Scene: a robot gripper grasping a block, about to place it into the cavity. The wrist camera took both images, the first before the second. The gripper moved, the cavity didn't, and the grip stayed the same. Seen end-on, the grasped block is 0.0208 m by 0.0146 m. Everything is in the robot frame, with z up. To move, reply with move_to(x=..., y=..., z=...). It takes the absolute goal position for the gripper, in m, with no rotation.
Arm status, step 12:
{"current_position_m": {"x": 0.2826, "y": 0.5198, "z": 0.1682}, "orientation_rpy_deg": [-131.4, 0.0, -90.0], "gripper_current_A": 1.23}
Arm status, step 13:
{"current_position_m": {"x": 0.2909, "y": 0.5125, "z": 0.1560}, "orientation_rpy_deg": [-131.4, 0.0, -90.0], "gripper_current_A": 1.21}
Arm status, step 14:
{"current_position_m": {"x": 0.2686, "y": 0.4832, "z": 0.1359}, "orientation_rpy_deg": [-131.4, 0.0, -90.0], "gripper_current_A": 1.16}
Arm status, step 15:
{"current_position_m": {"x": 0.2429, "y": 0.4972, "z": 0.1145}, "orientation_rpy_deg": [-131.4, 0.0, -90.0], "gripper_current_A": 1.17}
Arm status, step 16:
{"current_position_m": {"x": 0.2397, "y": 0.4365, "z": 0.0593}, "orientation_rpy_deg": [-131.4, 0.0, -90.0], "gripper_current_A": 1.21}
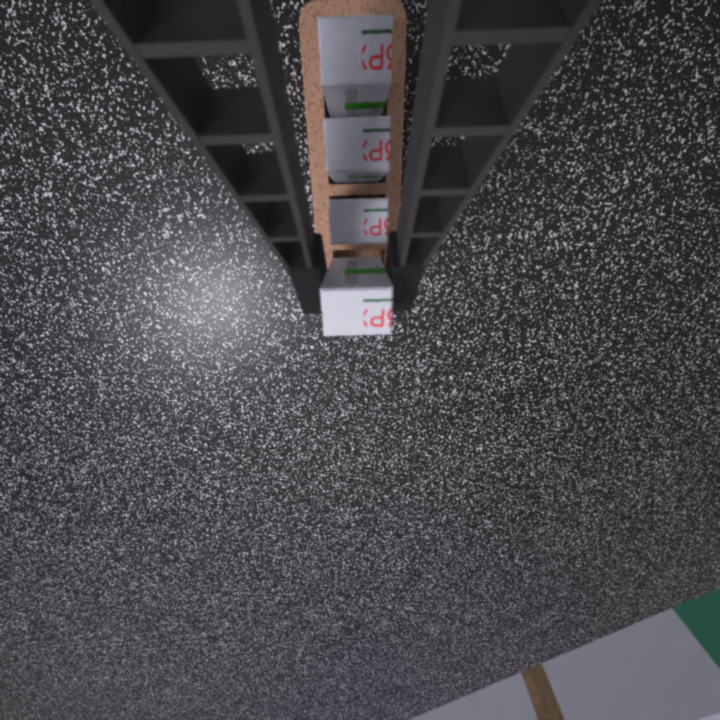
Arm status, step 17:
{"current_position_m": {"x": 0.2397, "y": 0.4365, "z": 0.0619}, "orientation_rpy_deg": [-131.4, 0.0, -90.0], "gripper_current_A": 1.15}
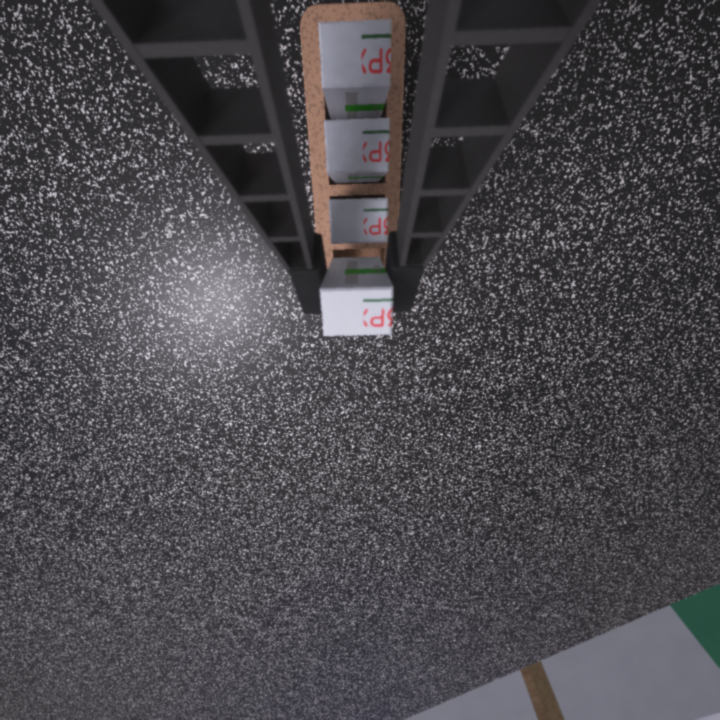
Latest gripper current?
1.15 A
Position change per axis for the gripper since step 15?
{"x": -0.0032, "y": -0.0607, "z": -0.0526}
